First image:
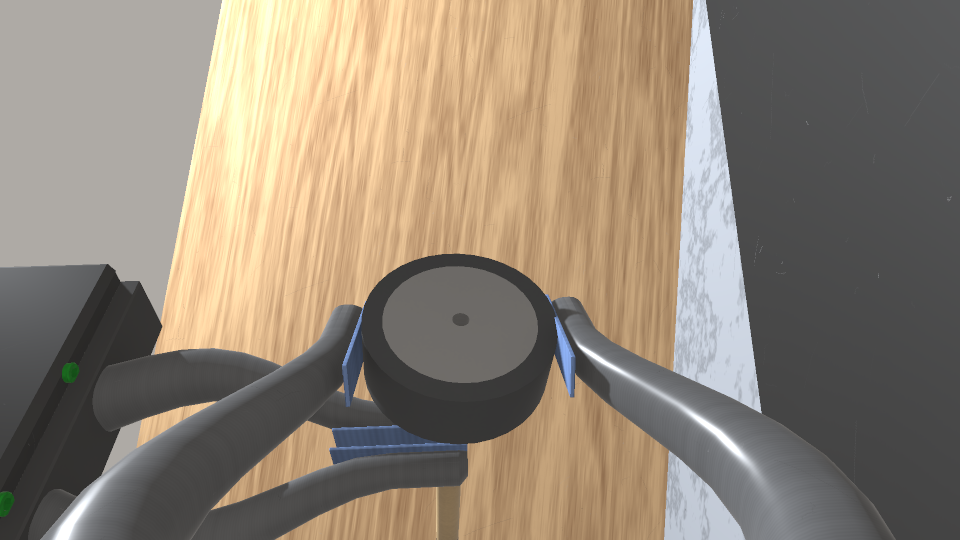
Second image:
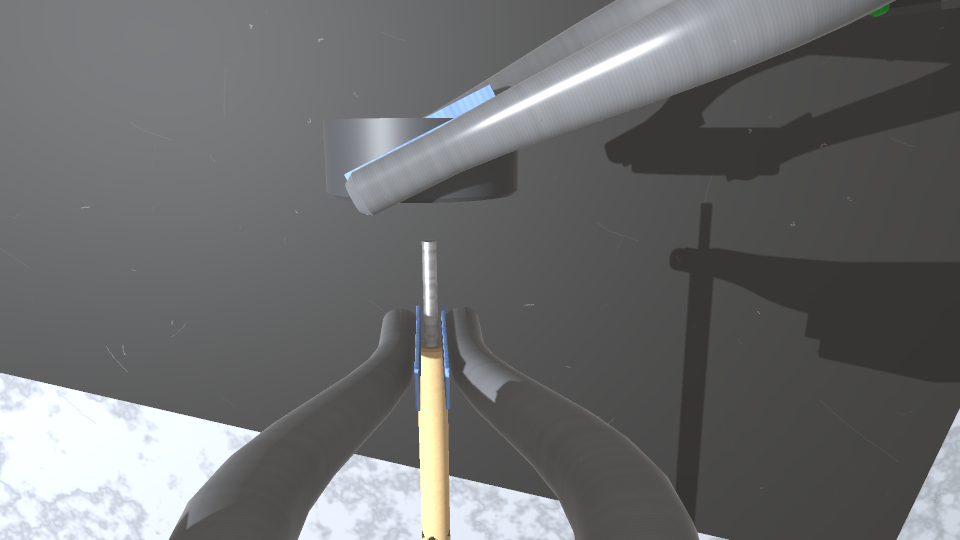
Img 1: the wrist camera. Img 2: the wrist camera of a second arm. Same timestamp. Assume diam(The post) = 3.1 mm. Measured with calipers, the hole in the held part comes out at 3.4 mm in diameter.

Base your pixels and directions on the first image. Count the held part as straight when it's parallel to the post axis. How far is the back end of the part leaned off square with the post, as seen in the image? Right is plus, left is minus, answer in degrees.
3°
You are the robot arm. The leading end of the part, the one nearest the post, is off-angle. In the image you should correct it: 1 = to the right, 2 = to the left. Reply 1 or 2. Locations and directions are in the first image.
1
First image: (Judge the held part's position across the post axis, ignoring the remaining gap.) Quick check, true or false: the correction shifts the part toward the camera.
True
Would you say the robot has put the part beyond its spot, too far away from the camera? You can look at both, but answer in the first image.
Yes
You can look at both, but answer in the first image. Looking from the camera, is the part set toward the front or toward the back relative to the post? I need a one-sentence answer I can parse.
It is set toward the back.
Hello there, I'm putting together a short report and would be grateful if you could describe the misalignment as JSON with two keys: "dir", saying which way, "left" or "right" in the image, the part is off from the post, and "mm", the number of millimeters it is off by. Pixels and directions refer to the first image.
{"dir": "right", "mm": 1.2}
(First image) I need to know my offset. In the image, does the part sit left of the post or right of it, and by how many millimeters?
Right of it, 1.2 mm
